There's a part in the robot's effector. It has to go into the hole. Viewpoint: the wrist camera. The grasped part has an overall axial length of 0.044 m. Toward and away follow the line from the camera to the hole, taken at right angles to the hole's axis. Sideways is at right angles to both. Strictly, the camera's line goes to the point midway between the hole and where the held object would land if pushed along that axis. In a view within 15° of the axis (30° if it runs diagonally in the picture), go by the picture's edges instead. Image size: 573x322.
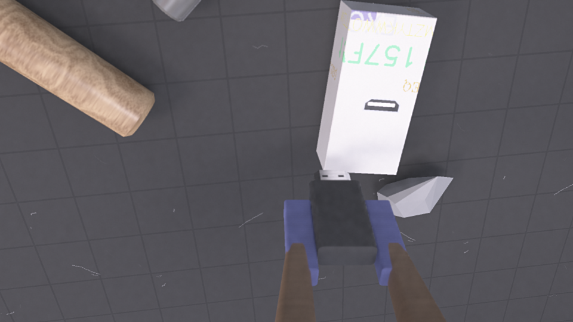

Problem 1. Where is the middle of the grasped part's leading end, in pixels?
[331, 174]
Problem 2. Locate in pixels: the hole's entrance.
[382, 105]
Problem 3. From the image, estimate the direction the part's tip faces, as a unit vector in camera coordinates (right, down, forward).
[-0.03, -0.56, 0.83]
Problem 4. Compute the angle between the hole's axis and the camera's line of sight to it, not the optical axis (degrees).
28
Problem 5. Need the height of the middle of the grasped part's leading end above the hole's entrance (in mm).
14.3
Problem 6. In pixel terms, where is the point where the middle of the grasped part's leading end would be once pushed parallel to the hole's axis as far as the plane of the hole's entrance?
[324, 156]
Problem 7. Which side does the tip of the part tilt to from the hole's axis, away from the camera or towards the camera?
towards
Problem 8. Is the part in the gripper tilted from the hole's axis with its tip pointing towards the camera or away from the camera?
towards
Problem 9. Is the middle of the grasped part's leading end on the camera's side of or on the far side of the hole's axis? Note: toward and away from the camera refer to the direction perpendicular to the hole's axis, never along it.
far side
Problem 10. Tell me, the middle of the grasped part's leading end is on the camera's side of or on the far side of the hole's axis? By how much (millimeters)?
8.8 mm to the far side
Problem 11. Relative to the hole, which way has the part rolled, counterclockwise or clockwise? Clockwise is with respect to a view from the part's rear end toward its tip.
counterclockwise
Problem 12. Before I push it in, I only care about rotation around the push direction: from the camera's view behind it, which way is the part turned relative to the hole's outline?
Counterclockwise
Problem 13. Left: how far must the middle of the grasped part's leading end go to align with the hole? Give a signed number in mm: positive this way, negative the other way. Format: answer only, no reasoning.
-30.4
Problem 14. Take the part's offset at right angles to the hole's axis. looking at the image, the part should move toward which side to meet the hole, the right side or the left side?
the right side
